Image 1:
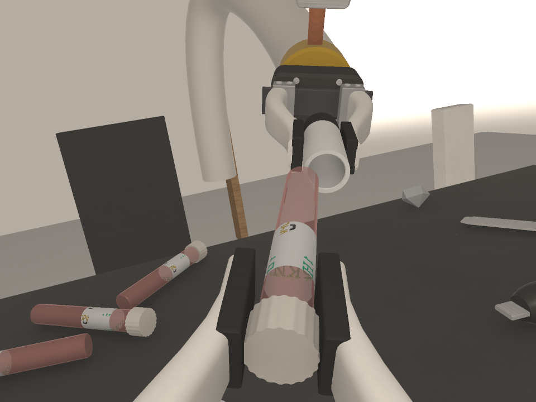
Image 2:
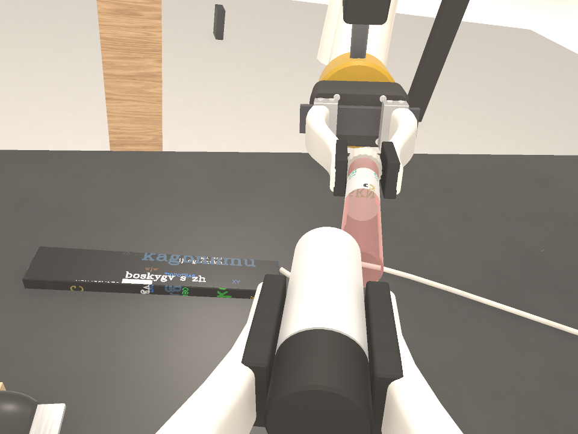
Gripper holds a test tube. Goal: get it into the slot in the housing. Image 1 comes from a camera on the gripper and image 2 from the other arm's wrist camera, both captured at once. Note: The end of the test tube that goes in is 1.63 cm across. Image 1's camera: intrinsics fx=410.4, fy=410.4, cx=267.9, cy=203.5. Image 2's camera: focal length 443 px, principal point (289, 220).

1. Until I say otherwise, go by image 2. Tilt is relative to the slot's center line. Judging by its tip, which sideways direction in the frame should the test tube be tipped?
Right
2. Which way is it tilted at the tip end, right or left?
left
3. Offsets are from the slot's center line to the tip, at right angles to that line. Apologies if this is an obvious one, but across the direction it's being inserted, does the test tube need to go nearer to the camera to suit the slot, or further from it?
nearer
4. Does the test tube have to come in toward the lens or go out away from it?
in
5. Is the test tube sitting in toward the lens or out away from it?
out
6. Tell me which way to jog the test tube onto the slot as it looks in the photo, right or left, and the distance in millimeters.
Left, 11.2 millimeters
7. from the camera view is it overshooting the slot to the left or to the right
to the right
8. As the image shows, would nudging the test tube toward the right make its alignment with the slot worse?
Yes
